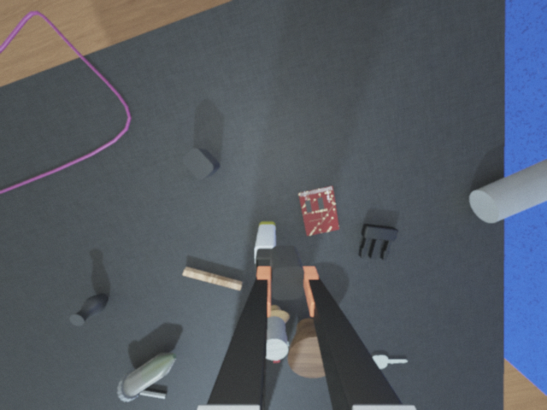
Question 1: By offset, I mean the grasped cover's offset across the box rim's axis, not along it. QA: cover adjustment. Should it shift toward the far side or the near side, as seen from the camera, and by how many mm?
Far side, 9.4 mm

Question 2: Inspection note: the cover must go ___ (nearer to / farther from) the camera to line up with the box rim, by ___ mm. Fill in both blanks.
Farther from, 9.4 mm

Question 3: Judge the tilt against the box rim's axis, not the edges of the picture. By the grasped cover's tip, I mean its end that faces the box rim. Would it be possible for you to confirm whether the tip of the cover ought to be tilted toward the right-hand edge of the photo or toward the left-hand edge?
It ought to be tilted toward the right-hand edge.

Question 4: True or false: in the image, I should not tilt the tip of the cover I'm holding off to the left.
True

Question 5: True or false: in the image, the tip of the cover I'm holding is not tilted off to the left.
False

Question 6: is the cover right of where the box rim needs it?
yes

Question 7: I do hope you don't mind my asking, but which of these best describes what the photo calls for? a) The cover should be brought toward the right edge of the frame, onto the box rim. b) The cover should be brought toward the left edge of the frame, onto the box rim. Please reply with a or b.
b

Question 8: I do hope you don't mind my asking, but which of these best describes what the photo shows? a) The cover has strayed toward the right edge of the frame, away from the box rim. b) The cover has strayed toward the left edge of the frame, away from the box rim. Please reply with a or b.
a

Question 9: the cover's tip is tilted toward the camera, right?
yes

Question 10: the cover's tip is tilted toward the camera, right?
yes

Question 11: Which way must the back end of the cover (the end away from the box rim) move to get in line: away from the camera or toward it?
Toward it
